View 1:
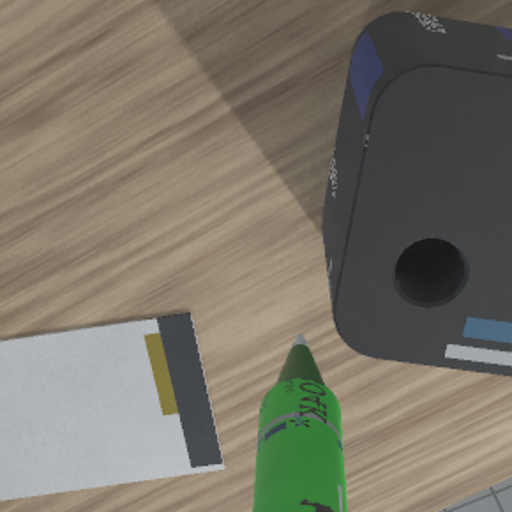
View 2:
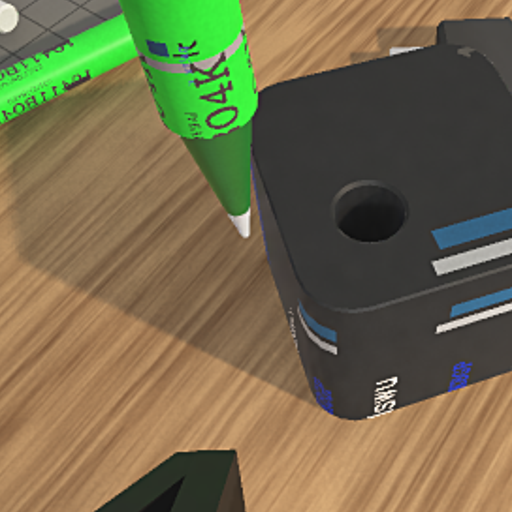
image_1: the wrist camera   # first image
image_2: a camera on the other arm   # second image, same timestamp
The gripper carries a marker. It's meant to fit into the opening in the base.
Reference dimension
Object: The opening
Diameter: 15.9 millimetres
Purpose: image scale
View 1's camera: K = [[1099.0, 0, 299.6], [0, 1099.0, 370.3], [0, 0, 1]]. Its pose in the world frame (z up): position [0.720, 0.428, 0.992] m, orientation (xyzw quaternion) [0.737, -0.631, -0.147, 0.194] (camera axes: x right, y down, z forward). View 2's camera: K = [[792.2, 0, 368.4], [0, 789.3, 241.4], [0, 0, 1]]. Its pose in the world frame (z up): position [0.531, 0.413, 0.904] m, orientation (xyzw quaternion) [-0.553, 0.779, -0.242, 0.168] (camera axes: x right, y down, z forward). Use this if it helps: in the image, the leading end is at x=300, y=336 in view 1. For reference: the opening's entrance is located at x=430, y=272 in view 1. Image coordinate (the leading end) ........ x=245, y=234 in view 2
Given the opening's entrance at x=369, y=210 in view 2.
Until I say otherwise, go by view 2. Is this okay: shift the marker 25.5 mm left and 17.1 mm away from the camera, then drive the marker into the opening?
No. That move goes the wrong way. Tilt the marker's tail end 2° right, pivoting on its leading end. Move the marker 25.5 mm right and 17.1 mm away from the camera. Then slide it straight in.
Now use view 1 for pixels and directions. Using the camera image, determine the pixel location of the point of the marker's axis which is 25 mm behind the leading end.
x=300, y=390
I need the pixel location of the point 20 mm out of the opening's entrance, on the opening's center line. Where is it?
x=443, y=309
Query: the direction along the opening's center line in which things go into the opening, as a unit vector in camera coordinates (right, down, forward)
[-0.03, -0.47, 0.88]
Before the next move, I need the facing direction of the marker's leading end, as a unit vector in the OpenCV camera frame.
[0.00, -0.44, 0.90]
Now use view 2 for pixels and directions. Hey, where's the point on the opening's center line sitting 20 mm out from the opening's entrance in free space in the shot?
x=370, y=151
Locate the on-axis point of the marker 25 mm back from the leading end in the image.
x=220, y=144
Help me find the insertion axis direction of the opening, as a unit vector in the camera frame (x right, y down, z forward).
[-0.01, 0.56, 0.83]
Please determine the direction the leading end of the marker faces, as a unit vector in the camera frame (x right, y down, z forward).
[0.03, 0.57, 0.82]
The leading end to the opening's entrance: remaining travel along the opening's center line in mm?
19.2 mm
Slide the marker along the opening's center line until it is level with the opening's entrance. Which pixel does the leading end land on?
x=256, y=287
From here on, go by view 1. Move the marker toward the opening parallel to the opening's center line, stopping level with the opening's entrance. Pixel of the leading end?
x=297, y=299
